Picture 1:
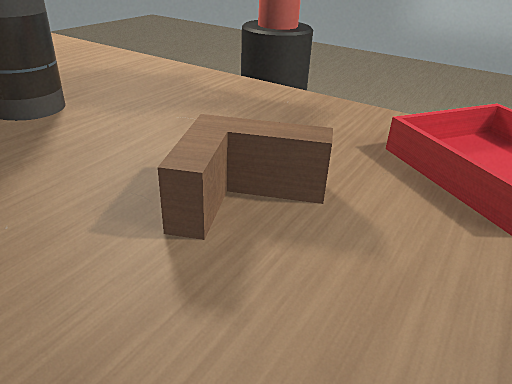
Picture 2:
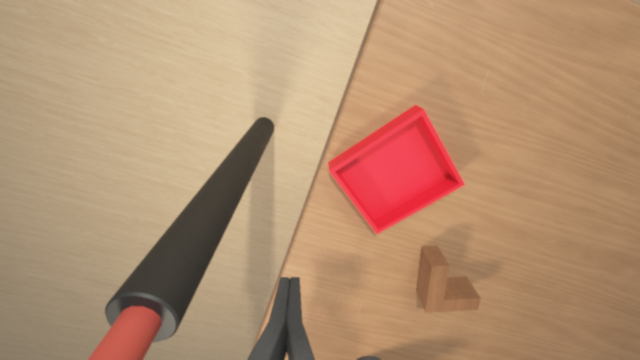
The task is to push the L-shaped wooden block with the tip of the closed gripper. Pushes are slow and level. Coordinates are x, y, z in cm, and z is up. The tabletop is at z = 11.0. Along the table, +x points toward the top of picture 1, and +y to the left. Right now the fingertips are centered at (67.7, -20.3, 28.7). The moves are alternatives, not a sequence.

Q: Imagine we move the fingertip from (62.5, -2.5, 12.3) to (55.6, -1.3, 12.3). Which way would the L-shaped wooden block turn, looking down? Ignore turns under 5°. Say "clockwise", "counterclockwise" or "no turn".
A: no turn

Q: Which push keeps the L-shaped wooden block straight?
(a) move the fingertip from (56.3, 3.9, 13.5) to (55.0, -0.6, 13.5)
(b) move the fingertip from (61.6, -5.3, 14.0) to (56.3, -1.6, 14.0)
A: (b)

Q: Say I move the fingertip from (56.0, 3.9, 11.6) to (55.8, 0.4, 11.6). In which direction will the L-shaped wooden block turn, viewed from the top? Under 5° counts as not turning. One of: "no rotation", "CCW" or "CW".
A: no rotation

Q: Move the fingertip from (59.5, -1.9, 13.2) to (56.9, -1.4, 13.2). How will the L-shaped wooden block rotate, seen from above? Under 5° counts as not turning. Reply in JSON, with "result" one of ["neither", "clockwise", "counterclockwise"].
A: {"result": "neither"}

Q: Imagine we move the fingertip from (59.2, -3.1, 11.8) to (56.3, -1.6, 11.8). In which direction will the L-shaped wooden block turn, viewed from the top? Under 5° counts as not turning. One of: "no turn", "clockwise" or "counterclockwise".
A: no turn

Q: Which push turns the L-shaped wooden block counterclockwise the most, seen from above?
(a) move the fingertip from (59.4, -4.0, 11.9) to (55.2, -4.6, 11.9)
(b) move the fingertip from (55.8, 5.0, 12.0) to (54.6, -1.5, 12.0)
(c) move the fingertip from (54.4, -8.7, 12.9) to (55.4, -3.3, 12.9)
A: (b)

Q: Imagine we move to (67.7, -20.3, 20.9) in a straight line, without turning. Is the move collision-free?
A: Yes

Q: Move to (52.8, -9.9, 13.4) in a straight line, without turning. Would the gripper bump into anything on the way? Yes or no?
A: No
